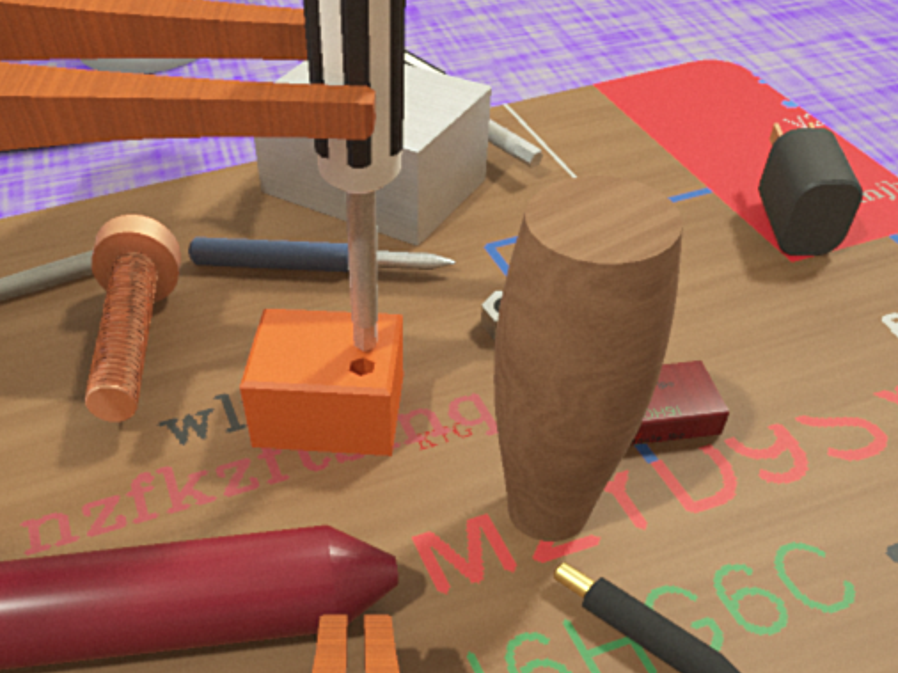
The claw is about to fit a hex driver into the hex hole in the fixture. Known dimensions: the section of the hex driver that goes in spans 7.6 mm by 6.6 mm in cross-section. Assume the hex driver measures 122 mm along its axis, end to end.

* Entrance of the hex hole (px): (362, 366)
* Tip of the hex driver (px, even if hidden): (365, 342)
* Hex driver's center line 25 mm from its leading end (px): (363, 279)
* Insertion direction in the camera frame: [0.05, 0.62, 0.78]
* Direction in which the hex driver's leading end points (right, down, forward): [0.03, 0.53, 0.85]
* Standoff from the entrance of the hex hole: 1.6 mm
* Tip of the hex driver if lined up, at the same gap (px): (361, 362)
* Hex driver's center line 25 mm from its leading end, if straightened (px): (361, 272)
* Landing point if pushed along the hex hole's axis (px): (365, 346)
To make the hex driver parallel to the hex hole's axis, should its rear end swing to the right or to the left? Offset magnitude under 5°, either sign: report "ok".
ok
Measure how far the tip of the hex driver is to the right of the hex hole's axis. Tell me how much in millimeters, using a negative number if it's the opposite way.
1.4
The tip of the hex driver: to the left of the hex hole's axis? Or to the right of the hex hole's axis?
Right
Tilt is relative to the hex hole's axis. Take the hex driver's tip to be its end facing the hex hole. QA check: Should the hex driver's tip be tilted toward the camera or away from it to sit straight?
The tip should be tilted 7° toward the camera.
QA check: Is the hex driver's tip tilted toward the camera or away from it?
The tip is tilted 7° away from the camera.
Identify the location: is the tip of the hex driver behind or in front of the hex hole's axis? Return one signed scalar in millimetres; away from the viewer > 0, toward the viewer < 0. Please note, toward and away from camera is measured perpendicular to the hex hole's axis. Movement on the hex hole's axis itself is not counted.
8.7
